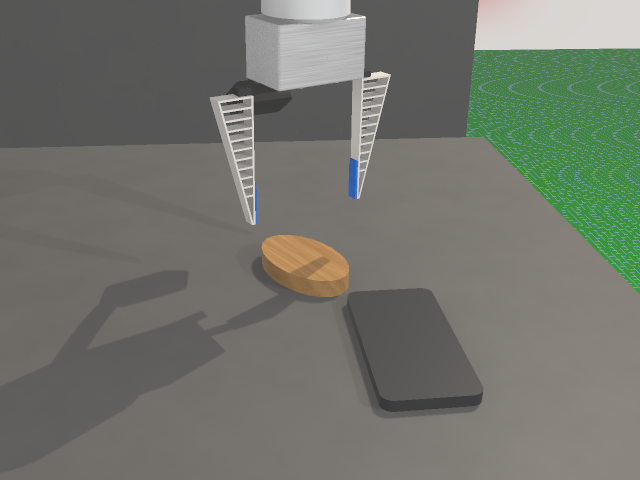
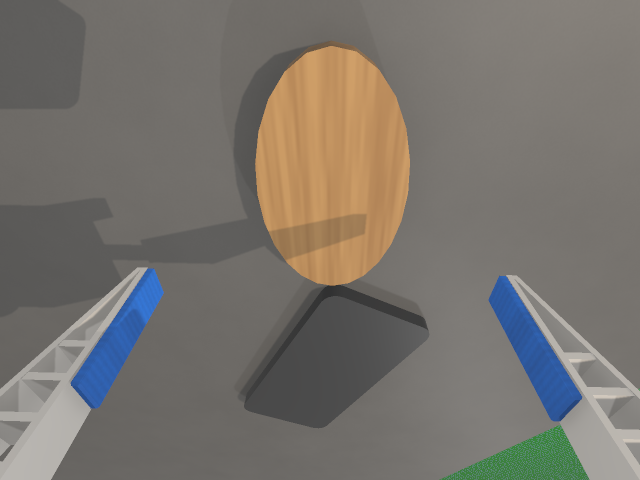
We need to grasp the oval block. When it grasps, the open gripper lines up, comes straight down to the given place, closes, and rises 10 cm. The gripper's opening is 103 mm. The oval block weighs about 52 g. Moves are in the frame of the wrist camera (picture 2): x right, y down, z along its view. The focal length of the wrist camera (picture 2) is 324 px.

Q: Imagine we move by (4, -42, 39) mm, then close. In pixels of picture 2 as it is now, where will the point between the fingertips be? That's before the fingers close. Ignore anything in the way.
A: (332, 173)

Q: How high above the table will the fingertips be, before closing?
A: 9 mm

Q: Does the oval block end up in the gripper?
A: Yes

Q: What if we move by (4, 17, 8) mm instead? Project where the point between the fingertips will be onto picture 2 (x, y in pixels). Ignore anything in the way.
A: (335, 330)

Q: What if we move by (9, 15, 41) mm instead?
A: (343, 305)

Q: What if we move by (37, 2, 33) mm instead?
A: (414, 276)
